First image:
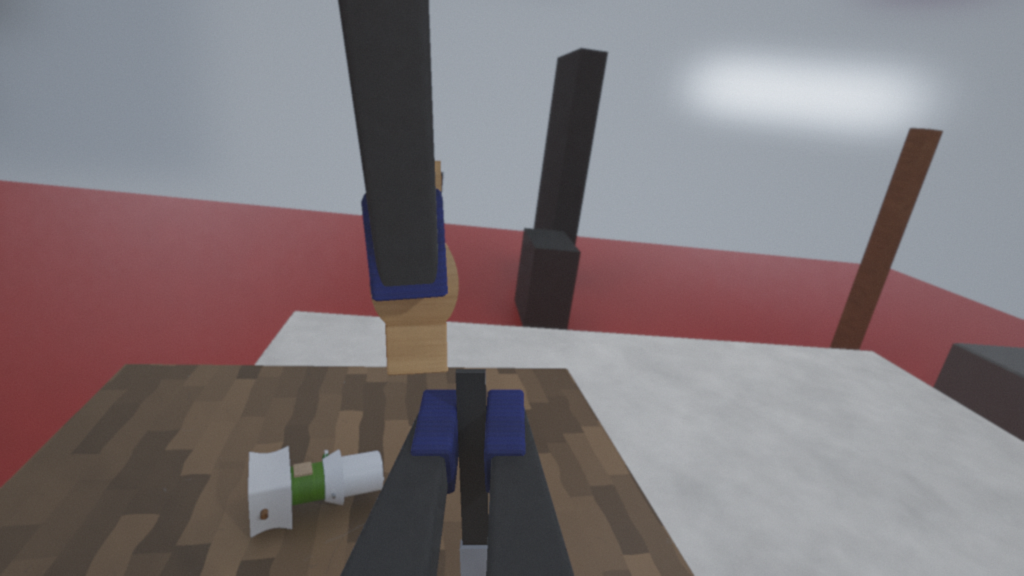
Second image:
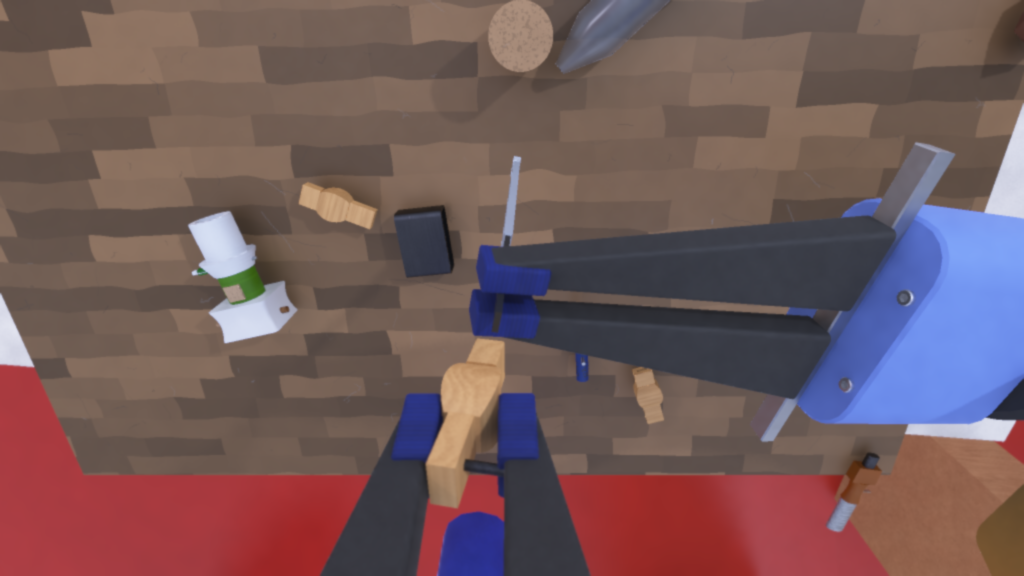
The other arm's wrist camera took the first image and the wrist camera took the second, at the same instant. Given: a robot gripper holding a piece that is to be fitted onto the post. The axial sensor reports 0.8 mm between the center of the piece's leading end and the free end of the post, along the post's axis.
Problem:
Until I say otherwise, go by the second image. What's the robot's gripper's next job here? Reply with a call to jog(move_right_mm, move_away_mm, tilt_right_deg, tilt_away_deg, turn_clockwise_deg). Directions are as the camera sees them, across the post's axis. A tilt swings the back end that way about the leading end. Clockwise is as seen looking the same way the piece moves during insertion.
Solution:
jog(0.4, -11.1, 9, 1, 10)
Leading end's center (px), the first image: [417, 368]
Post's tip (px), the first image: [470, 370]
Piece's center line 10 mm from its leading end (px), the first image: [416, 321]
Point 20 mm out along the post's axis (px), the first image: [468, 280]
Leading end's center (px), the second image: [490, 358]
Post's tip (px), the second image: [496, 322]
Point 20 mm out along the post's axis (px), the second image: [490, 373]
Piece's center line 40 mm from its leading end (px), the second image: [445, 477]
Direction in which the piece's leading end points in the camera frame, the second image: [0.19, -0.47, 0.86]
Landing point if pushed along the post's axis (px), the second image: [491, 356]
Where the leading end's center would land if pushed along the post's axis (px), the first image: [417, 371]
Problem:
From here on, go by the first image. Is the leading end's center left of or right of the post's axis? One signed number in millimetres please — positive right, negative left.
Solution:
-11
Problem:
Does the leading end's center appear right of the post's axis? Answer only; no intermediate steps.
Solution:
No
